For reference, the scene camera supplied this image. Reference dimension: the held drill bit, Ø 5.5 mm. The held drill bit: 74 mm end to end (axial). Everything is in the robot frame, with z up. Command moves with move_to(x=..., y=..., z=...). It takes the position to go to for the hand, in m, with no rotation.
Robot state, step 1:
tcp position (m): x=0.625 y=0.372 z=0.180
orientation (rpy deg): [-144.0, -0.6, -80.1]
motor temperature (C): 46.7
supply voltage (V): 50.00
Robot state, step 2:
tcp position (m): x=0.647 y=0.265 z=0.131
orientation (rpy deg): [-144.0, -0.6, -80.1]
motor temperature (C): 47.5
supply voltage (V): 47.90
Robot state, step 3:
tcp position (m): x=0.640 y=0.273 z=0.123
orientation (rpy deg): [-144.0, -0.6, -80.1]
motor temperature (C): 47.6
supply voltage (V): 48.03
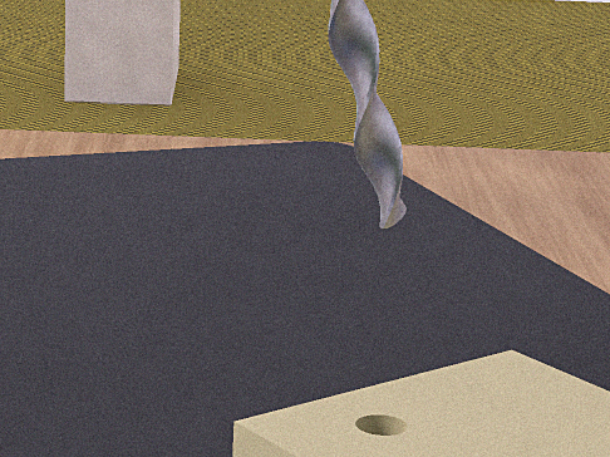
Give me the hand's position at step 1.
x=0.625 y=0.372 z=0.180

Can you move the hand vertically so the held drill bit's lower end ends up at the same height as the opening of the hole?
move_to(x=0.640, y=0.273, z=0.096)

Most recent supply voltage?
48.03 V
